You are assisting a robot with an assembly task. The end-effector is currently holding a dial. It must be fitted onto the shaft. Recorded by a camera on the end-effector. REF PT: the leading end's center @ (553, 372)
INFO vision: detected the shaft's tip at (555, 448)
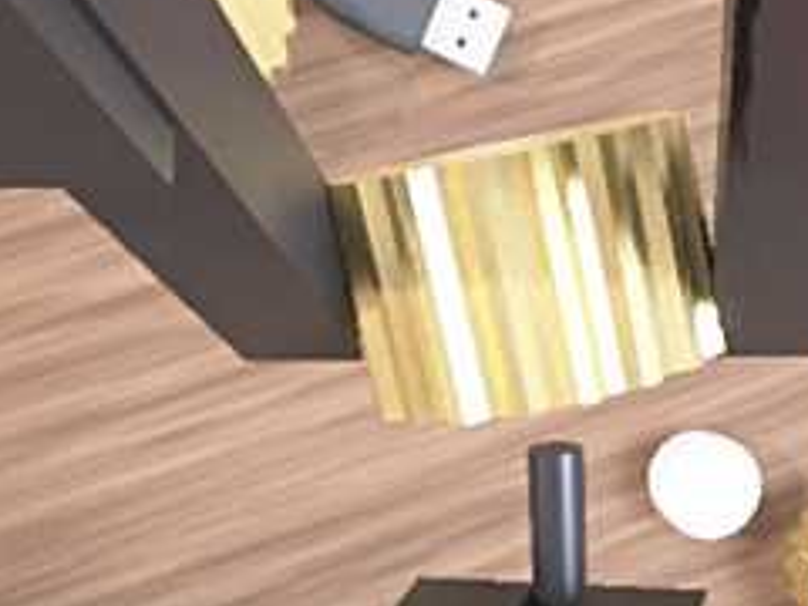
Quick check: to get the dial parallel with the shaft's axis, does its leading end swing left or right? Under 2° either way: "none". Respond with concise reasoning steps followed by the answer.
Leading end at (553, 372)
20 mm back along its center line: (507, 163)
If it were straight, that would be at (546, 159)
The difference has a component of 38.4 px left
At about 10.89 px/mm, that's 38.4 / 10.89 = 3.5 mm
Its back end leans asin(3.5 / 20) = 10° that way, so its leading end points right
=> Left
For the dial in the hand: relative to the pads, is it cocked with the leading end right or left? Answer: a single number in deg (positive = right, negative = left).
10
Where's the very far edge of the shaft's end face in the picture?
(555, 441)
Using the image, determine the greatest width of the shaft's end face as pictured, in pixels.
58
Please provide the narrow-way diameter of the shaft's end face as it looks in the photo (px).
15
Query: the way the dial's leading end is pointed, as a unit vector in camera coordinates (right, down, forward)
[0.19, 0.94, 0.29]
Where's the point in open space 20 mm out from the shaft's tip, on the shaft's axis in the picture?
(548, 239)
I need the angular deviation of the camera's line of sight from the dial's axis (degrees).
79
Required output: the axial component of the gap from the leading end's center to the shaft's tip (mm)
7.2
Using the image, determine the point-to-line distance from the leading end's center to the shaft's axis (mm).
1.2
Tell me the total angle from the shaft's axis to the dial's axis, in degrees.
10
